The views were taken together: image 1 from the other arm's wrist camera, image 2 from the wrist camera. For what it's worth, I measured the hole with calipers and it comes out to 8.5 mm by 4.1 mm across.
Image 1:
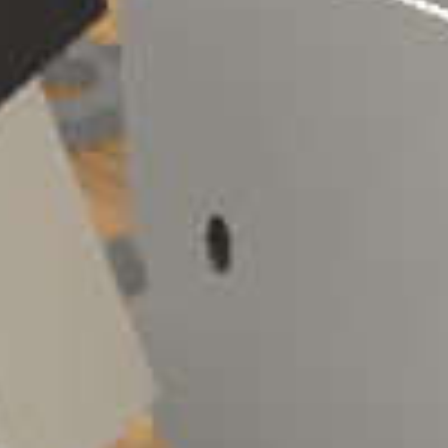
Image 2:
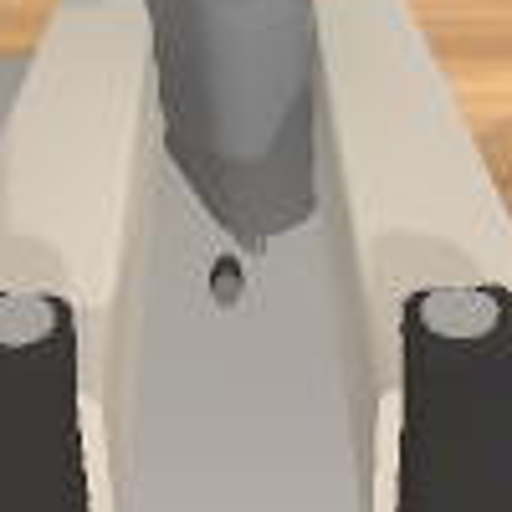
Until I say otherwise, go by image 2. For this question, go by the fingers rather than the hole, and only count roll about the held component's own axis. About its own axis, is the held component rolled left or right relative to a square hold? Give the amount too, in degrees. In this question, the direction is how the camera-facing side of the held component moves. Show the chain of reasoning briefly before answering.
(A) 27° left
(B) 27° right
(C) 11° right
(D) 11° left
Across its leading end, its midline runs from (234, 239) to (258, 229)
Square in the fingers, that would run from (232, 235) to (260, 233)
So it's rolled about 27° right
So: B

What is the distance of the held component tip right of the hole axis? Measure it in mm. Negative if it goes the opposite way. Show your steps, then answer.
Leading end at (246, 234), hole at (226, 280)
Gap along the axis ≈ 11.9 mm
Pushed straight in, it lands at (247, 294)
Its miss has a component of 20.3 px right
Scale that way ≈ 8.19 px/mm
Offset = 20.3 / 8.19 = 2.5 mm
So: 2.5

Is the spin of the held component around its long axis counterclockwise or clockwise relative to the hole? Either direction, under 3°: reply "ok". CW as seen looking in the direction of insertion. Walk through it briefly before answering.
Across its leading end, its midline runs from (234, 239) to (258, 229)
Matched to the hole, that would run from (232, 235) to (260, 234)
So it's rolled about 28° counterclockwise
So: Counterclockwise

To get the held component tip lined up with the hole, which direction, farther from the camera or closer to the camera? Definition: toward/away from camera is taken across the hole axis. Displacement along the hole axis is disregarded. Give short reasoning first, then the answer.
Image 2: leading end at (246, 234), hole at (226, 280)
Image 1: leading end at (133, 261), hole at (219, 244)
Let g be the gap along the axis, d the offset away from image 2's camera, and s the offset to the right in image 2
s ≈ 2.5 mm
In image 2 it looks 5.3 mm out along the axis: 0.61 g + 0.8 d - 0.01 s = 5.3
In image 1 it looks -3.4 mm across the axis (down is positive): 0.74 d - 0.67 s = -3.4
Solving: g = 11.8 mm, d = -2.3 mm
So: Farther

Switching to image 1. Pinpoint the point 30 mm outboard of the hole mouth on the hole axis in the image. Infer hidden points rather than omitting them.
(33, 353)

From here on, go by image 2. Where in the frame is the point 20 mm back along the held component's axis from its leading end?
(235, 118)

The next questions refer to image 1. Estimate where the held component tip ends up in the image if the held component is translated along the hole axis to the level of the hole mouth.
(203, 221)
